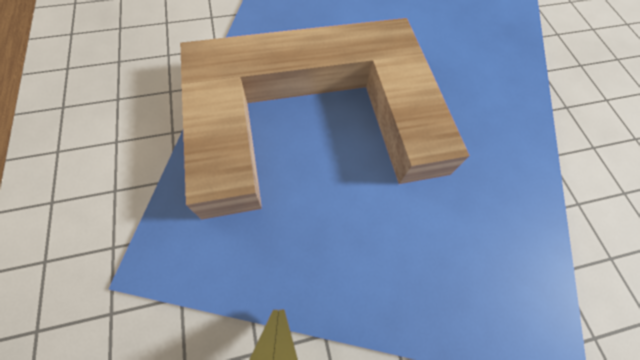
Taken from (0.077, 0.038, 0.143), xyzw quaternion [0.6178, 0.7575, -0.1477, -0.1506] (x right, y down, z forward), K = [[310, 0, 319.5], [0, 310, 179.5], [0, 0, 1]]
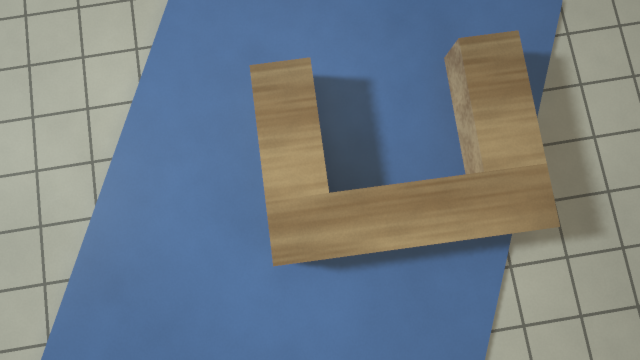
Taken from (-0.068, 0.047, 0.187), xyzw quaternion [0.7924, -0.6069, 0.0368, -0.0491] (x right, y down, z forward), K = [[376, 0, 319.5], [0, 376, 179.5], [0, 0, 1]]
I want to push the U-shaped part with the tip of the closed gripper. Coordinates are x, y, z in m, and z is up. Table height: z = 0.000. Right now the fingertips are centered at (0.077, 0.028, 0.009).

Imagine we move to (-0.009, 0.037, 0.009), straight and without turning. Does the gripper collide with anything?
No

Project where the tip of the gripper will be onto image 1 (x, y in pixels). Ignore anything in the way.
(337, 137)

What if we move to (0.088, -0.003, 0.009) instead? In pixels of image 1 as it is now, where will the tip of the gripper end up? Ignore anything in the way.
(193, 329)

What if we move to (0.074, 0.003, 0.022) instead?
(211, 289)
